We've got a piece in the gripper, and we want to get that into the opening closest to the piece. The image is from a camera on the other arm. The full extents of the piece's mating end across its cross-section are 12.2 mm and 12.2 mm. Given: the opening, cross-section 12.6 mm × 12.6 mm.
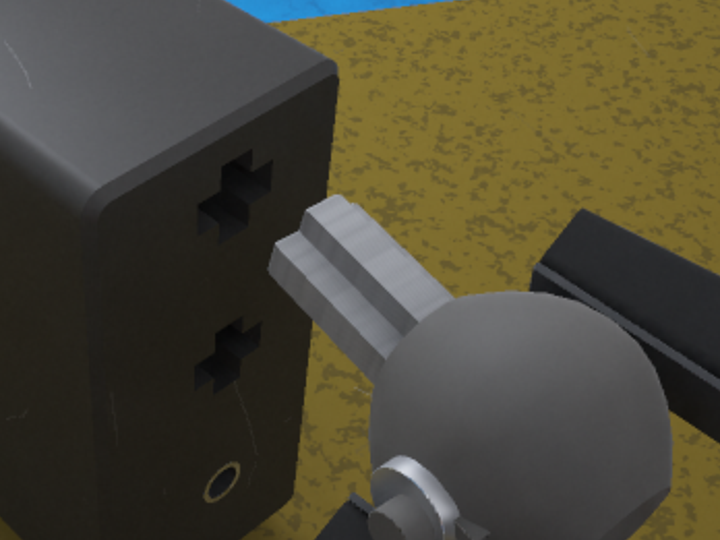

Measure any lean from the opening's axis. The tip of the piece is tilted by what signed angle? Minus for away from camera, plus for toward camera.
+4°
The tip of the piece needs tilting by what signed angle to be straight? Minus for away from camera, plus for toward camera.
-4°
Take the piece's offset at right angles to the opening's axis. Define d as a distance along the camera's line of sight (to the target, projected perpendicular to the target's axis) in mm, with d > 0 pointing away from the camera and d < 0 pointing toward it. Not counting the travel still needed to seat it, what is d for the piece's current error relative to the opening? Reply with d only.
-2
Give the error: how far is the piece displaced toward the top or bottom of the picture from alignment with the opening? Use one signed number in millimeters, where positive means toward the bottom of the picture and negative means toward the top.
-1 mm
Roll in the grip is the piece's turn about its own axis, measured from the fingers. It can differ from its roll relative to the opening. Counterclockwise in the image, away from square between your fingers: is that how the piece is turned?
No
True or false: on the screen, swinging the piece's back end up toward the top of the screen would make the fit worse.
False
